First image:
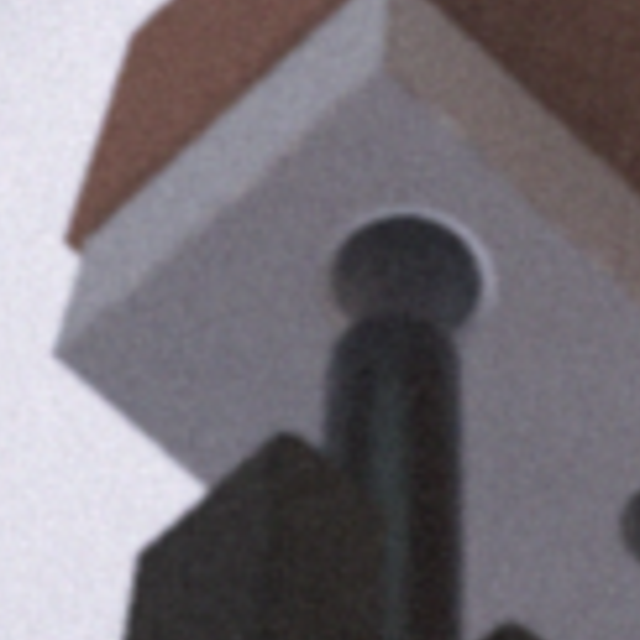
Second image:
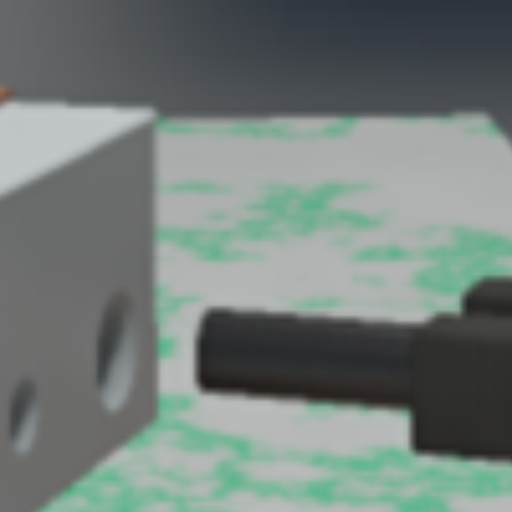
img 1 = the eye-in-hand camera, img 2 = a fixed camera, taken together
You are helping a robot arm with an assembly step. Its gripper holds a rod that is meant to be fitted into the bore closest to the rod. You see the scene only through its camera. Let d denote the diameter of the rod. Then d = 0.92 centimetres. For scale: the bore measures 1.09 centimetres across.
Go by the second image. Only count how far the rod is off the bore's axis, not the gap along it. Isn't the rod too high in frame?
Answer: Yes
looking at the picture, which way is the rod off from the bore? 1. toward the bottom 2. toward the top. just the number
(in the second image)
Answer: 2
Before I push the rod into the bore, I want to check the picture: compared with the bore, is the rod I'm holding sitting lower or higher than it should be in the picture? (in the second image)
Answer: higher
